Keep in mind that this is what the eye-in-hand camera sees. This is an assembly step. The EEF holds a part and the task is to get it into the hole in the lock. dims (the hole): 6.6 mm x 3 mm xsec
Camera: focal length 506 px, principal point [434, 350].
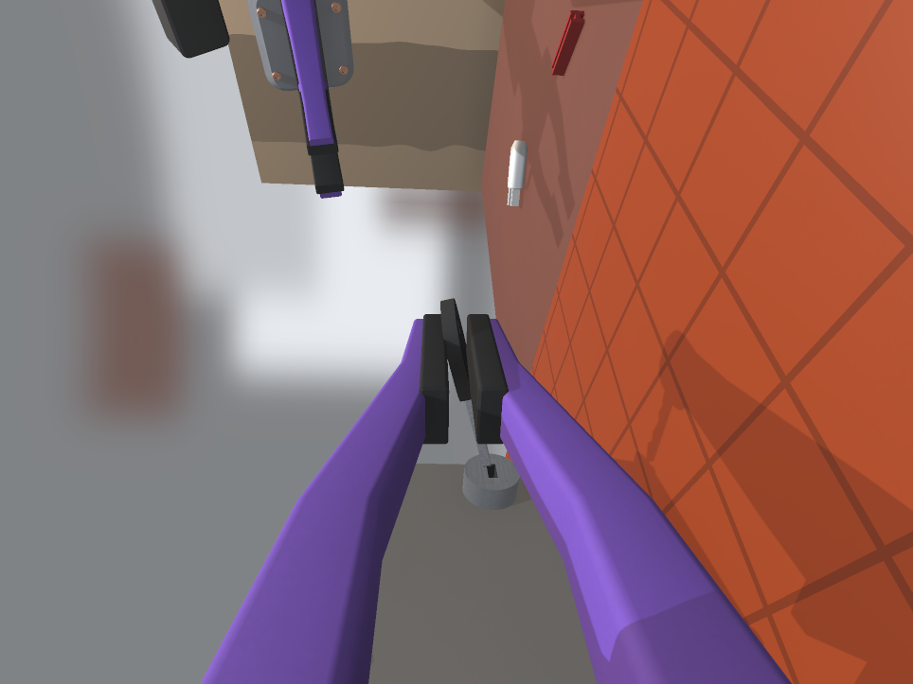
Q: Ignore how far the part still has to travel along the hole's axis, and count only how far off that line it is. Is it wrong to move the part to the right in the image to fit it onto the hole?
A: No
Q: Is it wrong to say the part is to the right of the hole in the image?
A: Yes
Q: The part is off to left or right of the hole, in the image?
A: Left
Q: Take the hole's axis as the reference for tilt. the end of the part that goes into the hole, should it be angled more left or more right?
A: left
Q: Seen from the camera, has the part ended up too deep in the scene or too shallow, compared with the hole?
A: Too shallow
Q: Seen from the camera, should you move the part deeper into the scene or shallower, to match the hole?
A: Deeper
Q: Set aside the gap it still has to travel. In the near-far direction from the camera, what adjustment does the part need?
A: Move it farther from the camera.
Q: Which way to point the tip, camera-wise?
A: Toward the camera.
